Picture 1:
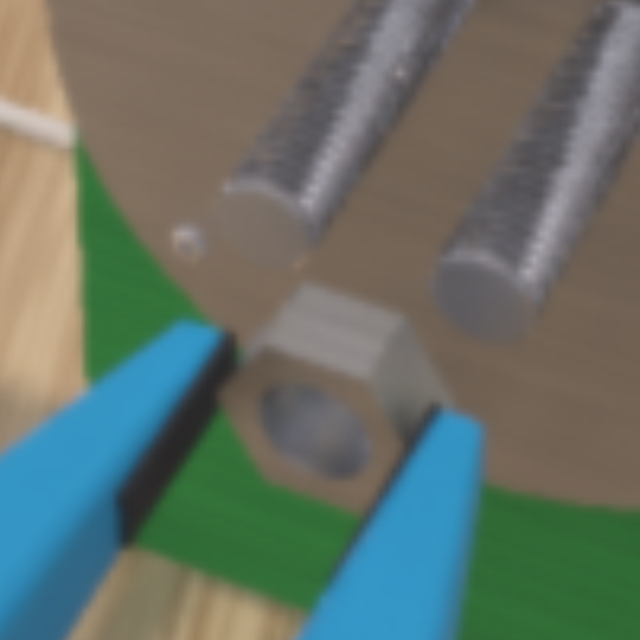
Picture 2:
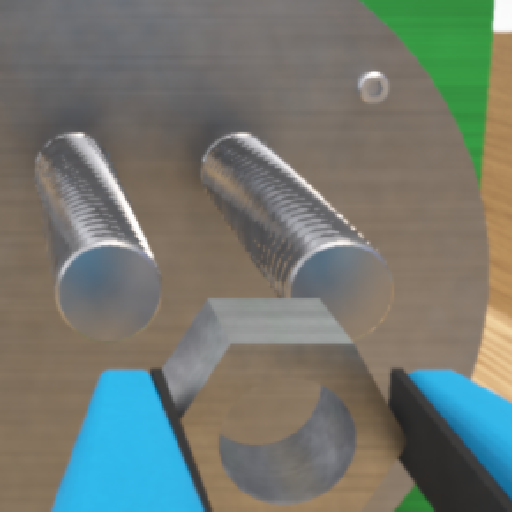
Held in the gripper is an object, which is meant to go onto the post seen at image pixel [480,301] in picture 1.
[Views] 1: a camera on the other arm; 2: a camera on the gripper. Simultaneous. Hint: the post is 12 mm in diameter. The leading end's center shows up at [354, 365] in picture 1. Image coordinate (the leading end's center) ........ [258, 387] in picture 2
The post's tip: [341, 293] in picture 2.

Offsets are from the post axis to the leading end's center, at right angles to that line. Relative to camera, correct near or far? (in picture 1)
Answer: Near
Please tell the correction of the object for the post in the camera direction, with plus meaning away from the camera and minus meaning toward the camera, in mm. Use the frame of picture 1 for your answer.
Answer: -10 mm
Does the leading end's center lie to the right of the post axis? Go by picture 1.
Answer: No
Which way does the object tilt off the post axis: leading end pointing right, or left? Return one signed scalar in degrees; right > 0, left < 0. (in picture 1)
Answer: 0
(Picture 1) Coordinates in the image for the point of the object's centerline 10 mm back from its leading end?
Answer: [314, 429]
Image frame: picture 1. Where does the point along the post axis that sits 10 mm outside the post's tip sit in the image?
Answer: [443, 364]
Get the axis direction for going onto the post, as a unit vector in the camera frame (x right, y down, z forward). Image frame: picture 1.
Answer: [0.47, -0.48, 0.74]
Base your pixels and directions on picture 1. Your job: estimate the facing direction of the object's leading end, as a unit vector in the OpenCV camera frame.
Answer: [0.47, -0.48, 0.74]
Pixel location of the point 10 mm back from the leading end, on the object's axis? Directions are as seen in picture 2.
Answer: [286, 440]
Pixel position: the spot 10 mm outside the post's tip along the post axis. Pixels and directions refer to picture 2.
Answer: [375, 334]
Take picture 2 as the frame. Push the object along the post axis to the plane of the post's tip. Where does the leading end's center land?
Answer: [240, 352]
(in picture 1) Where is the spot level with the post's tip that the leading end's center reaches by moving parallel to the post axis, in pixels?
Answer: [384, 317]
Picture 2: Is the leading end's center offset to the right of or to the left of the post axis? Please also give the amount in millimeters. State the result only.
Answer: Left, 11 mm
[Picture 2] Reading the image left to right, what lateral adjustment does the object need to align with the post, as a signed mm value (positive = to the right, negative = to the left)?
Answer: +11 mm
